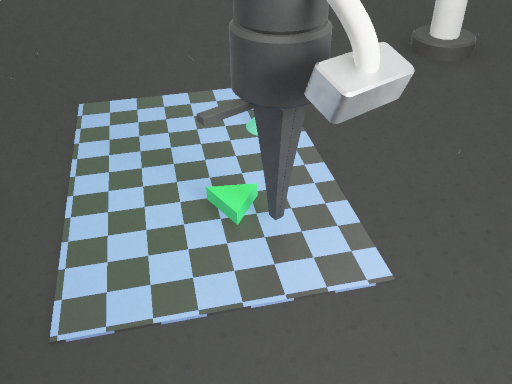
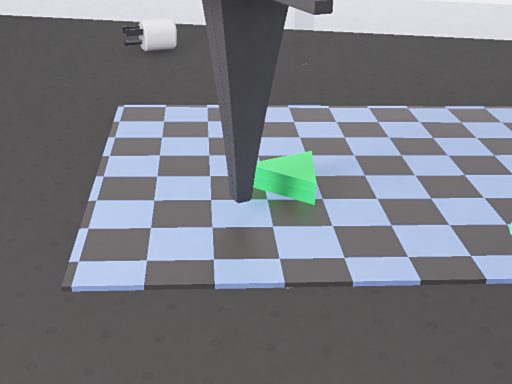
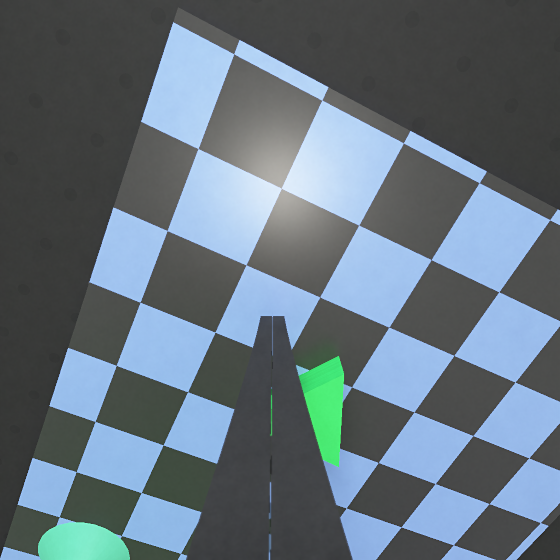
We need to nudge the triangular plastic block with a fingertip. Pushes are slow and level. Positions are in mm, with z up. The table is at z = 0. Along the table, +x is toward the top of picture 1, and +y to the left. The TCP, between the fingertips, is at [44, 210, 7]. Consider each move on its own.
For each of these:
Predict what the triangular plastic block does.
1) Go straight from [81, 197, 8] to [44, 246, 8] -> It slides, and turns clockwise by about 20° (seen from above).
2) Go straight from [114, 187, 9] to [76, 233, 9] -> It slides along with almost no turn.
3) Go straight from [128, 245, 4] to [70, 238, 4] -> It slides, and turns clockwise by about 35° (seen from above).
